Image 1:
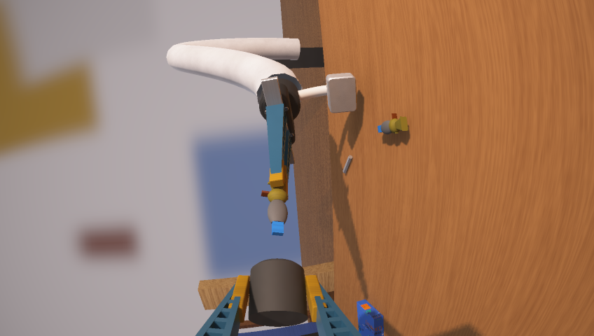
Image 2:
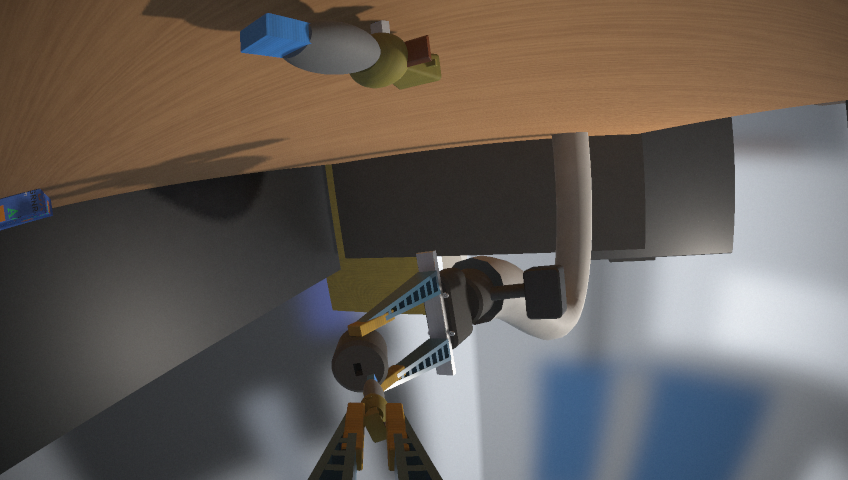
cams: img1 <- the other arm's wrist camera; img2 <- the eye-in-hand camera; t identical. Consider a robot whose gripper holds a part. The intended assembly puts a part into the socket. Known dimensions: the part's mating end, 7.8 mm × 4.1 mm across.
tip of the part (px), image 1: [277, 234]
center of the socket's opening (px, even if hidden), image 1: [276, 270]
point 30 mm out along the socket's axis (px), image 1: [276, 234]
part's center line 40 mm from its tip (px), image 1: [277, 191]
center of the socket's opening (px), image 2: [358, 369]
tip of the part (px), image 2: [373, 380]
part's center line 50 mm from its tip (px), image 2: [375, 425]
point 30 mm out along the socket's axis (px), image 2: [355, 390]
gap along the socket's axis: 23 mm
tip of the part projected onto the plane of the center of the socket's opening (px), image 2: [373, 365]
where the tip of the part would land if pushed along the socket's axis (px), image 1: [277, 263]

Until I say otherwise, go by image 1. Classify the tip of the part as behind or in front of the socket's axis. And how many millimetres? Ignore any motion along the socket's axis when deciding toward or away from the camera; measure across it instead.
in front, 10 mm

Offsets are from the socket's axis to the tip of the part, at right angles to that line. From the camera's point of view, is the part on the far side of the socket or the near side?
The near side

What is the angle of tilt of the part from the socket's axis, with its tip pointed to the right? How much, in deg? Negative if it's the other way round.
0

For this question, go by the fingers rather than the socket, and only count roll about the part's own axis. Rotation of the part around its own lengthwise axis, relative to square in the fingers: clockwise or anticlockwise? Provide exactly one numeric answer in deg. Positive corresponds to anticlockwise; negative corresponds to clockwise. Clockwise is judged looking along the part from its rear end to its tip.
22

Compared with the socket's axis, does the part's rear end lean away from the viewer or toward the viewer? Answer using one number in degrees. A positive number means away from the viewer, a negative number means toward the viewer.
-2

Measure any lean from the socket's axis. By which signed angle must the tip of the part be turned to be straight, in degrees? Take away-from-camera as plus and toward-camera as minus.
-2°

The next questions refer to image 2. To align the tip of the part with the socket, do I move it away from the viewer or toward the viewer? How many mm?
away, 4 mm

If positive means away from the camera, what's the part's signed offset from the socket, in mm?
-4 mm
